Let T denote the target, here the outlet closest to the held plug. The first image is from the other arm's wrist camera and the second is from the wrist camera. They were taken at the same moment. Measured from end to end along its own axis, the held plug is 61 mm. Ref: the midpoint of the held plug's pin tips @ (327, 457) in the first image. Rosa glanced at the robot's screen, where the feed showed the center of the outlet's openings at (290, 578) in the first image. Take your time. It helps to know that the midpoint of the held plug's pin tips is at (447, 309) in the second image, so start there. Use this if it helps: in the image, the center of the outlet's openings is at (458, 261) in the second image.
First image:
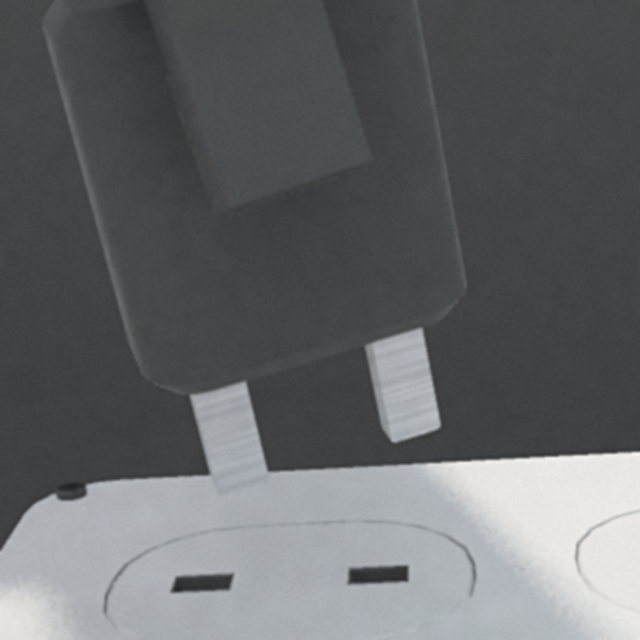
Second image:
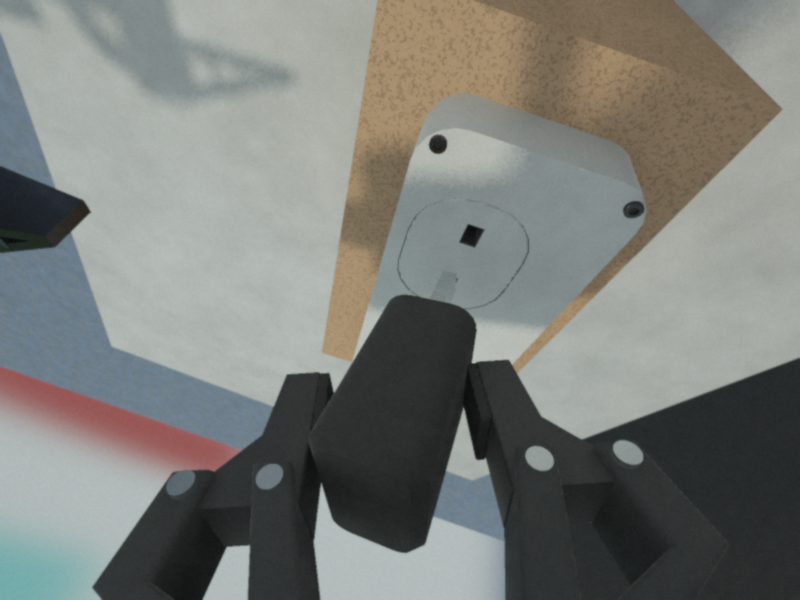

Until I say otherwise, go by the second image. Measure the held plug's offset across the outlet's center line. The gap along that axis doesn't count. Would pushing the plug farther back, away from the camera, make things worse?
Yes
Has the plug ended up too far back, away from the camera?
Yes
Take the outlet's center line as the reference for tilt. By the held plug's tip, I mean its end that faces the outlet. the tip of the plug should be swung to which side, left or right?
left
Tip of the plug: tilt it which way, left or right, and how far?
9° to the left
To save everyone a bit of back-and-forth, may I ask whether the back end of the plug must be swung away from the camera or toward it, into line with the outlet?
Away
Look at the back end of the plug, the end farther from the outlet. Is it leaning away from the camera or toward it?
Toward it
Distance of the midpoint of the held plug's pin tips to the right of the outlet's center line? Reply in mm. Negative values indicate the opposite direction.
-1.1
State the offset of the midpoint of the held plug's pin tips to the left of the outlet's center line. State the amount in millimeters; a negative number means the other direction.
+1.1
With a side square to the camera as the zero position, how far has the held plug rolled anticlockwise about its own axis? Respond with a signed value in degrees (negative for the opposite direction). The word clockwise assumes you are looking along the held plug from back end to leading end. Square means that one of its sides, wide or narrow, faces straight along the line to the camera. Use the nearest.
+13
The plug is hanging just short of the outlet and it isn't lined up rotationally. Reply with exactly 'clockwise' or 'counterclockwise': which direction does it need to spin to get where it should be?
clockwise
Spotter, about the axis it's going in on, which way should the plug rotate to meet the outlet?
Clockwise
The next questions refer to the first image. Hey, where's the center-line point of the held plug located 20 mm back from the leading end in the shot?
(294, 310)
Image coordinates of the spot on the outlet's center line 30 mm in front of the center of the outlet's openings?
(269, 346)
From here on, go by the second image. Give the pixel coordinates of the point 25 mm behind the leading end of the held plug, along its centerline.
(422, 369)
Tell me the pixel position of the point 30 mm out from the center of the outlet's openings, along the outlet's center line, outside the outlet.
(446, 336)
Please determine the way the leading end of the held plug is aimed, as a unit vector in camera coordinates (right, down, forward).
[0.35, -0.60, 0.72]
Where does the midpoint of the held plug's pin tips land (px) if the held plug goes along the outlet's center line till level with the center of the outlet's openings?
(453, 273)
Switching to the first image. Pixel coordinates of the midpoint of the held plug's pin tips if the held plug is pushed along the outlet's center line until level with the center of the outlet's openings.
(337, 576)
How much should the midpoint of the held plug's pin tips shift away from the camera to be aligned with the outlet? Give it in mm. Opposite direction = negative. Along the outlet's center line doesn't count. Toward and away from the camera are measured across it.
+0.3
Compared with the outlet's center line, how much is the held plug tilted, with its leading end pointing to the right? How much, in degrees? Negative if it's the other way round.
+7
